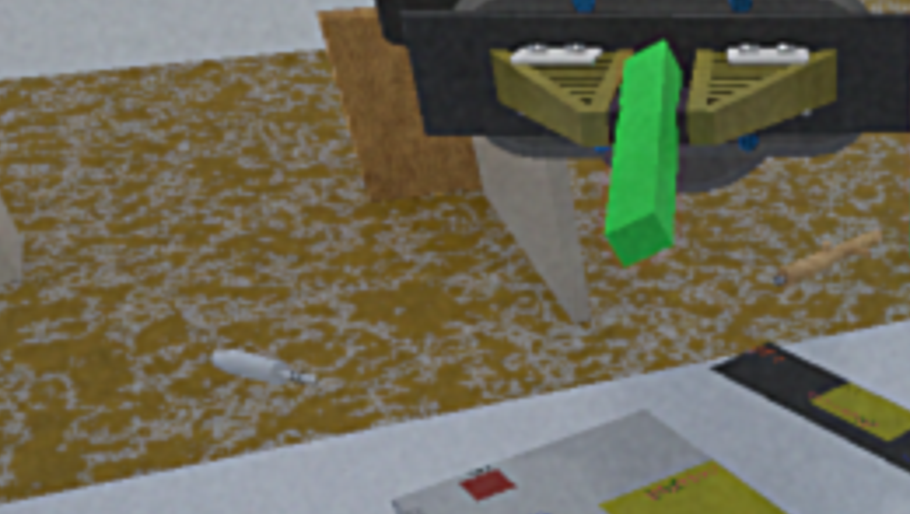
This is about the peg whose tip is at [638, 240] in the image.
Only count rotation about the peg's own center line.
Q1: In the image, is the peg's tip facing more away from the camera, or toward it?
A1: toward
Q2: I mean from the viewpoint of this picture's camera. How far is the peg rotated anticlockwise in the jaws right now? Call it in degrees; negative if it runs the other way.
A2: 23.4
